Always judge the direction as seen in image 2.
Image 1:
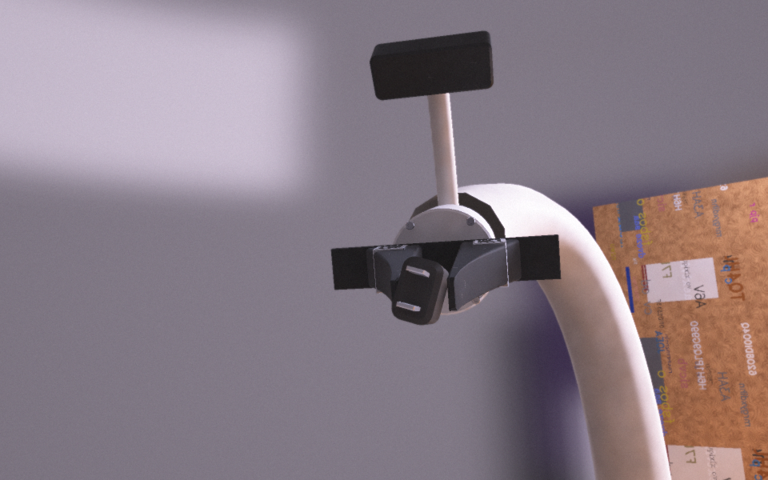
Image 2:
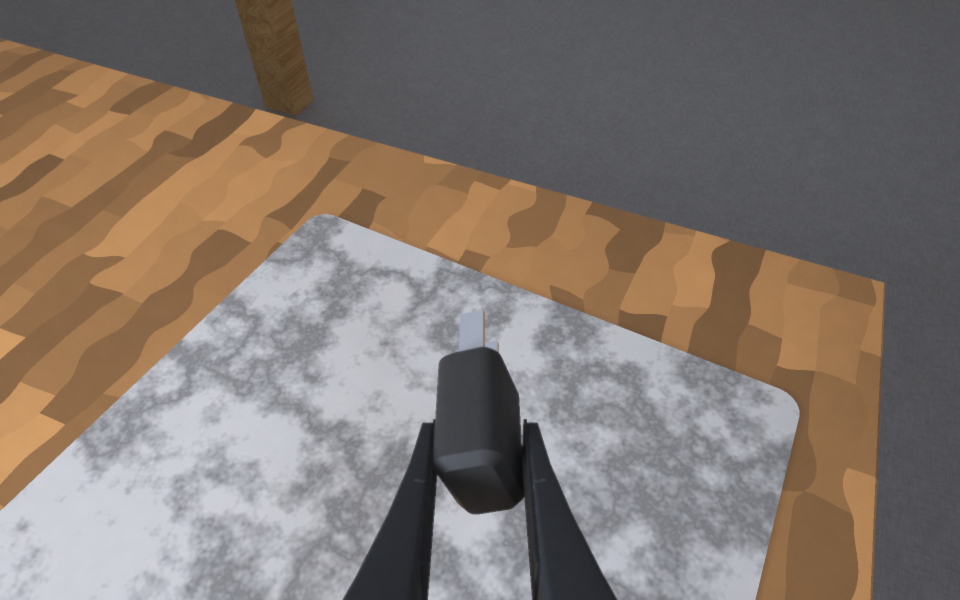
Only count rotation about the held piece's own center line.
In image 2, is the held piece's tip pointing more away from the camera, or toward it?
Away
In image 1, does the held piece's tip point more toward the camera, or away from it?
Toward
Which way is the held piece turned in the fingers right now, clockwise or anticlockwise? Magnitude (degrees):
18° anticlockwise
